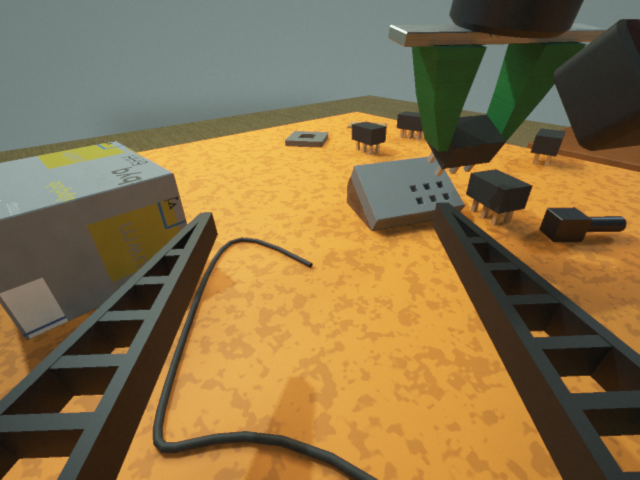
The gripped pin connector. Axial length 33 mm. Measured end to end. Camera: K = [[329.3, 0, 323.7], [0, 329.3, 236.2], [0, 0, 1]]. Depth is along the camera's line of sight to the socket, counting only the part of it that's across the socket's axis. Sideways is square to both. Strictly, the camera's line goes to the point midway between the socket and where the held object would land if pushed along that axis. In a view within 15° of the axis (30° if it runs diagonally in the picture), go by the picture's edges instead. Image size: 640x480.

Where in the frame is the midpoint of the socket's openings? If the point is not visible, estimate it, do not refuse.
(430, 192)
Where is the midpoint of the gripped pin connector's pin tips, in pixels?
(448, 165)
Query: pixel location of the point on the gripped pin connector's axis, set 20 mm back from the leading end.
(462, 145)
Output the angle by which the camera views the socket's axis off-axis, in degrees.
45
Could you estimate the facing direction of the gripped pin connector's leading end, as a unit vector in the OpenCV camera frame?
[-0.14, 0.49, 0.86]
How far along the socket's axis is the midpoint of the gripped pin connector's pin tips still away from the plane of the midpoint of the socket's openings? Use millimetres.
30.8 mm
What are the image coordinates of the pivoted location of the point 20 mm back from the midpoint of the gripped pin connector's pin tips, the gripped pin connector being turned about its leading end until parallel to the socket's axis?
(462, 145)
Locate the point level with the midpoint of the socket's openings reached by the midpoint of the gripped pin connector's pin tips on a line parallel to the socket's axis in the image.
(430, 191)
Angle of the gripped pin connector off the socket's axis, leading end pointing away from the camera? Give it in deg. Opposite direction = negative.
0
